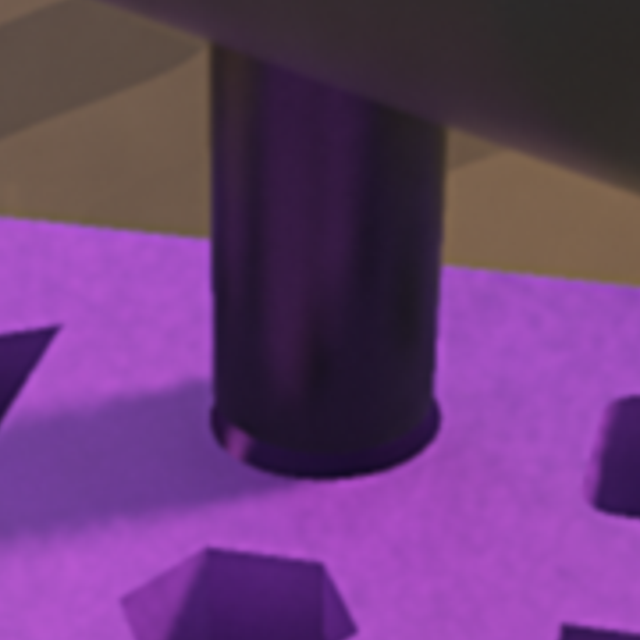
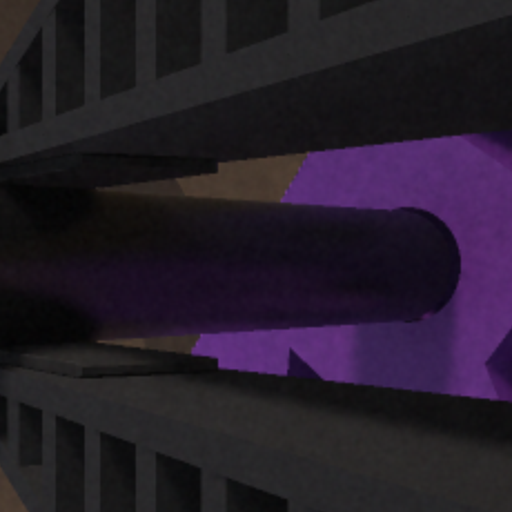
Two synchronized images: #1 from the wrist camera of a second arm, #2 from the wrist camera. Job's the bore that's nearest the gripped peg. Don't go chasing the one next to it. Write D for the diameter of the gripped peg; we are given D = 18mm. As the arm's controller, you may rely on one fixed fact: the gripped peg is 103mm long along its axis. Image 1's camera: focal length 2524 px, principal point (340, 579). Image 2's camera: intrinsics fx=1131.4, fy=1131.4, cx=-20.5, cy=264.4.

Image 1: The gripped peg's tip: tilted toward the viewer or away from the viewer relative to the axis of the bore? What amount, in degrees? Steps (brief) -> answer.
If it were straight, the gripped peg would be seen about 58° from end-on
It's seen about 55° from end-on
Its back end leans 58 - 55 = 3° toward the viewer, so its tip points away from the viewer
Answer: 3° away

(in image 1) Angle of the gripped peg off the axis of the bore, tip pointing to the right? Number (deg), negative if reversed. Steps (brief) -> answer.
Tip at (323, 387)
20 mm back along its center line: (328, 168)
If it were straight, that would be at (321, 161)
The difference has a component of 6.5 px to the right
At about 13.25 px/mm, that's 6.5 / 13.25 = 0.5 mm
Its back end leans asin(0.5 / 20) = 1° that way, so its tip points to the left
Answer: -1

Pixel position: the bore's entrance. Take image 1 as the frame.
(325, 416)

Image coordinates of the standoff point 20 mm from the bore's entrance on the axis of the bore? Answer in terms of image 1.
(323, 194)

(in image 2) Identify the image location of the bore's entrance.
(405, 264)

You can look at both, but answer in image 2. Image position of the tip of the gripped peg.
(397, 266)

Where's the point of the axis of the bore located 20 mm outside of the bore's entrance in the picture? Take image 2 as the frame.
(334, 264)

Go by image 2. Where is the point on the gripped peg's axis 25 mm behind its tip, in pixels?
(312, 265)

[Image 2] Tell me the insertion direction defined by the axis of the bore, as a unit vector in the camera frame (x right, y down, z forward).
[0.78, 0.00, 0.62]

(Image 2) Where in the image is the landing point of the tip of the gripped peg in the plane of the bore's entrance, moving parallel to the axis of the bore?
(406, 266)

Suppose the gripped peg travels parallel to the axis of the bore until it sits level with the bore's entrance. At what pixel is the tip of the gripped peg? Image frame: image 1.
(323, 418)

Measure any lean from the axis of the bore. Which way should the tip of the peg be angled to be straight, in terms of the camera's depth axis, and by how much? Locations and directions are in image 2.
Toward the camera, 3°

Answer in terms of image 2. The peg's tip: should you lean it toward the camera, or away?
toward
